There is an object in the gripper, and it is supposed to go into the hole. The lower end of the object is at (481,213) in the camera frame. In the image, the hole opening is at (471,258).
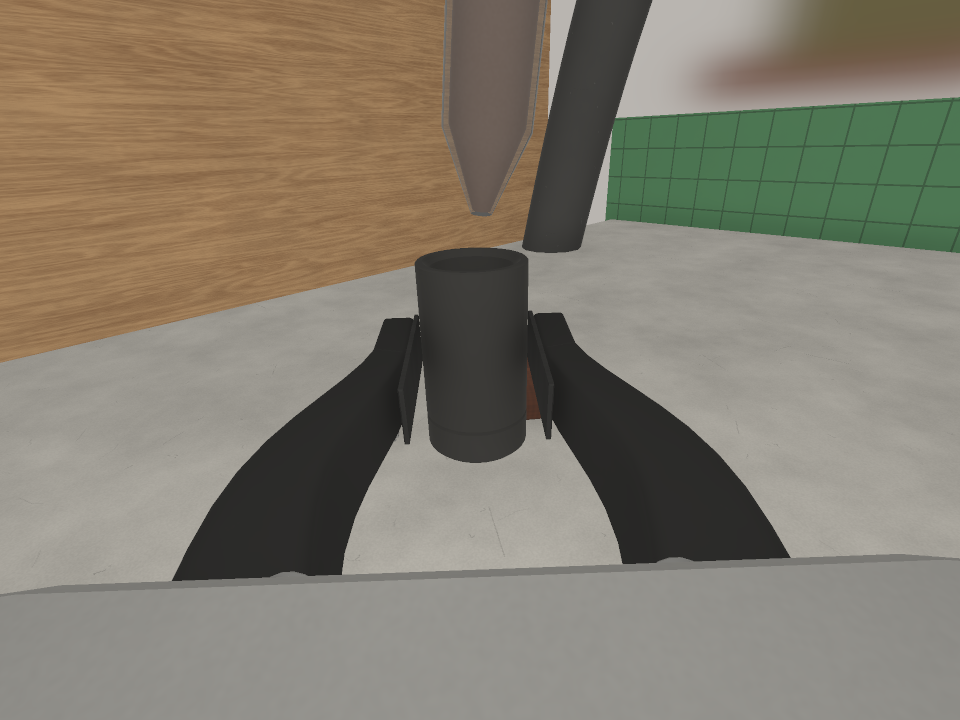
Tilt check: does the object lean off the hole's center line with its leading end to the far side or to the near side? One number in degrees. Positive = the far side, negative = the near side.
4

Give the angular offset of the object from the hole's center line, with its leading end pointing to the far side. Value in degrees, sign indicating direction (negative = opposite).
4

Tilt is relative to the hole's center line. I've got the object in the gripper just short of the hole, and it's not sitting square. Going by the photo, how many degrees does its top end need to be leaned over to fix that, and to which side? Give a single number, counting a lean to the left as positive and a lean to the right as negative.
6°

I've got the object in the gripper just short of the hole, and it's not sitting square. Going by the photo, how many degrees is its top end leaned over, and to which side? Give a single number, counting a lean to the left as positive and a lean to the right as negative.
-6°

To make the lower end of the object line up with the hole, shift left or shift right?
Left

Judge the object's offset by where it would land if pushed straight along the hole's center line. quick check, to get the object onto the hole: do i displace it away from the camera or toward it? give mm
away from the camera, 2.3 mm

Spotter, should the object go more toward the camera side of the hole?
No
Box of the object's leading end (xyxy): [470, 211, 491, 216]
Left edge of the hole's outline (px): (428,260)
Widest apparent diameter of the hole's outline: 86 px
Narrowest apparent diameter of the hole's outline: 19 px
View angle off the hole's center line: 77 degrees
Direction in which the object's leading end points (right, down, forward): [-0.07, 0.87, 0.48]
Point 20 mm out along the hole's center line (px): (468,173)
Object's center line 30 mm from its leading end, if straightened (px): (477,65)
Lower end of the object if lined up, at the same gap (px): (469,212)
